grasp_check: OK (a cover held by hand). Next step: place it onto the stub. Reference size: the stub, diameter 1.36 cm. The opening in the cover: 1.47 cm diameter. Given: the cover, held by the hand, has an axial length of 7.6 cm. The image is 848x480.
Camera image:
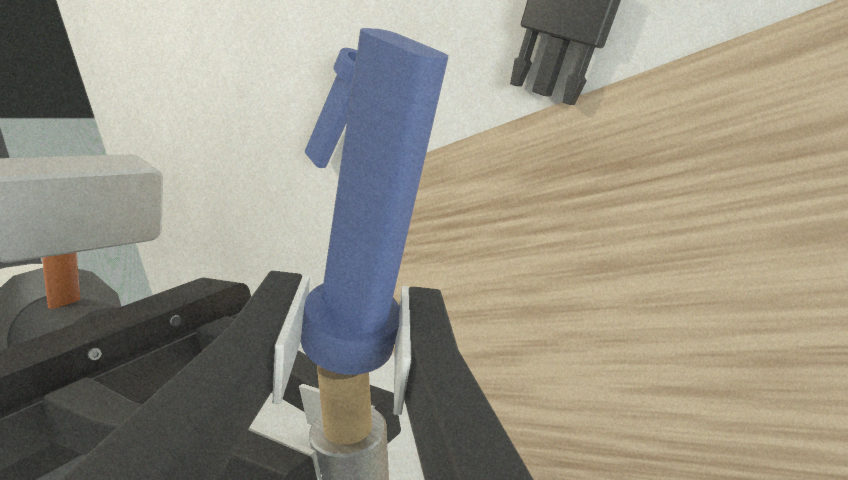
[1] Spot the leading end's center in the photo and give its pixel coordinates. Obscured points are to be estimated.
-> [347, 340]

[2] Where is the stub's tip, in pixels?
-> [342, 364]

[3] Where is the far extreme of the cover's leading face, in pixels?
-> [346, 311]

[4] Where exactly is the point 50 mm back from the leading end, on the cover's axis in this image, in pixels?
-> [380, 167]

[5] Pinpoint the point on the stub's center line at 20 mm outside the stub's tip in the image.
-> [337, 297]

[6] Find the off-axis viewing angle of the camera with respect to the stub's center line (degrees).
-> 56°

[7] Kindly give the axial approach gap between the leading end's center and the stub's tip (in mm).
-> 7 mm

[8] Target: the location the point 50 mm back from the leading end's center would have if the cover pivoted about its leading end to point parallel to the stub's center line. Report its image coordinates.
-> [333, 151]

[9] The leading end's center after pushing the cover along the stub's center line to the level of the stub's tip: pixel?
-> [349, 363]

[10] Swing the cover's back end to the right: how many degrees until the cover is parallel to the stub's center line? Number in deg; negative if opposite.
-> -11

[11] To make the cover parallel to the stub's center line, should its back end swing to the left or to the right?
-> left

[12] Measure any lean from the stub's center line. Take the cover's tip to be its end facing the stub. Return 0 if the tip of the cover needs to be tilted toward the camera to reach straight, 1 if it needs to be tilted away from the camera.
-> 0

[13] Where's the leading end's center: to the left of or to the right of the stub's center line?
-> right
